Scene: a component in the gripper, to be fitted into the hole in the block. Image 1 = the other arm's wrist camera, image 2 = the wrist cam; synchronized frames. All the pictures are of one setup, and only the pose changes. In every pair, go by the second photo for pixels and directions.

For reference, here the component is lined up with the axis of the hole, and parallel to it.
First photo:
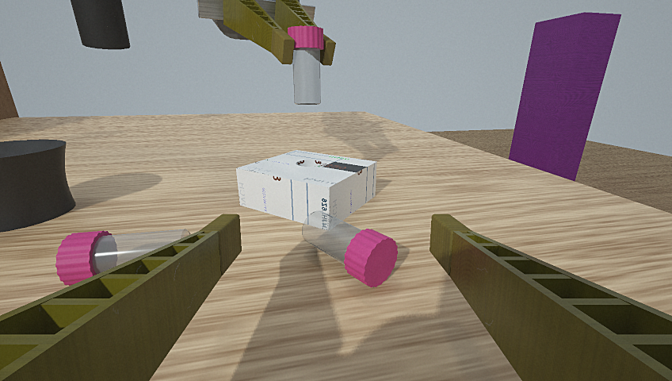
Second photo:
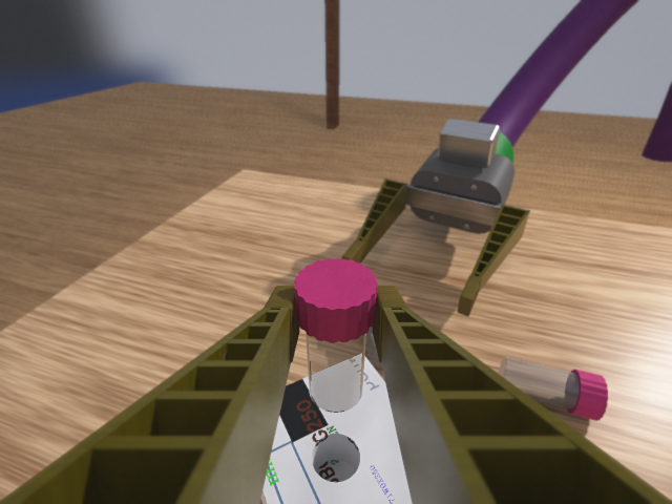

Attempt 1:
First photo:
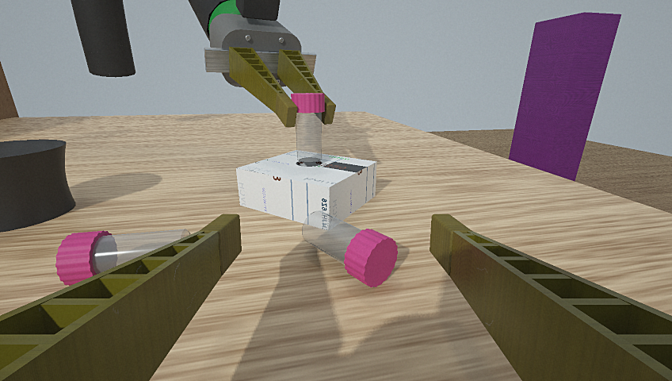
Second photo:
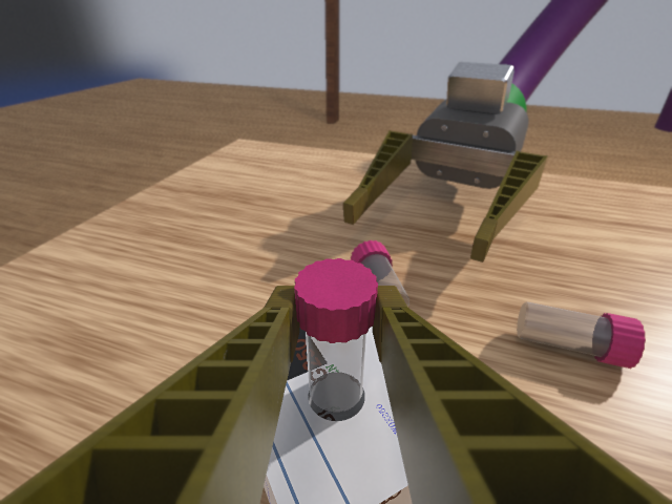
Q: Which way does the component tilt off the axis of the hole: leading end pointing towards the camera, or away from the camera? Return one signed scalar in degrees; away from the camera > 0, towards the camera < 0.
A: 0

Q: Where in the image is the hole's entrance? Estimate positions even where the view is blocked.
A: (336, 395)

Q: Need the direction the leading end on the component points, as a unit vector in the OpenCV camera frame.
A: [0.00, 0.83, 0.55]
